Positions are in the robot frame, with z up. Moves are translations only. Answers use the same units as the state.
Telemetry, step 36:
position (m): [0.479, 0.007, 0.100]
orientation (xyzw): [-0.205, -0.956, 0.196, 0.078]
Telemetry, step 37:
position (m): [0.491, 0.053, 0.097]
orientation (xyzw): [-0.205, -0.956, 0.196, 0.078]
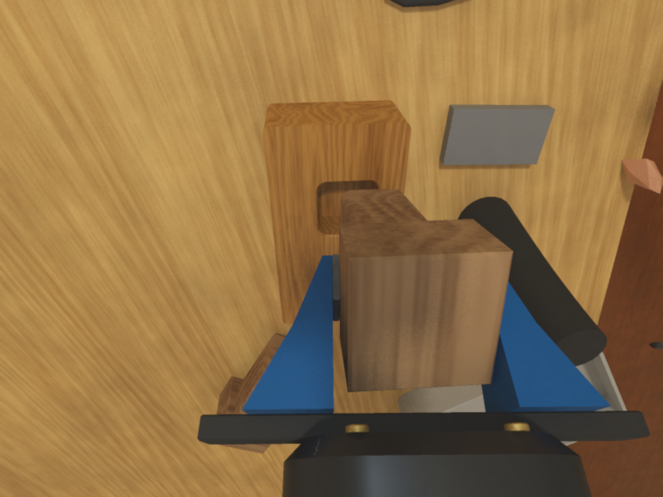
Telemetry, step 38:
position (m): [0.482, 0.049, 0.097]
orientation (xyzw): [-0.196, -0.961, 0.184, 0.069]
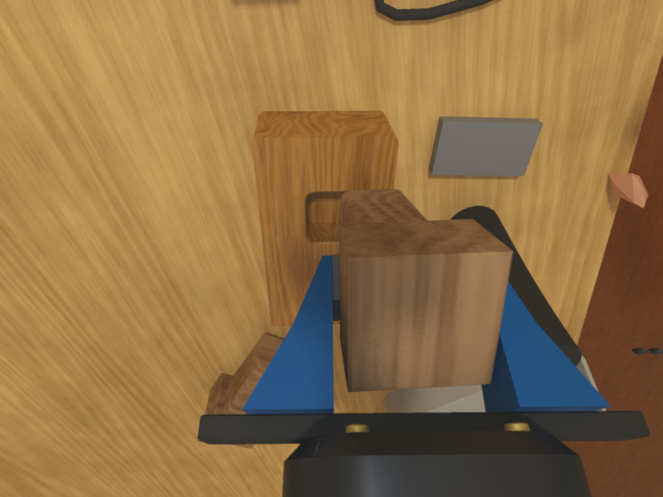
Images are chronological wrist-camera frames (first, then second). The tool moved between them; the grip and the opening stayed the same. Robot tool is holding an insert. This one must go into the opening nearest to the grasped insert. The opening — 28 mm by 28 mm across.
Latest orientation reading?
[-0.196, -0.961, 0.184, 0.069]
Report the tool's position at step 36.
[0.479, 0.007, 0.100]
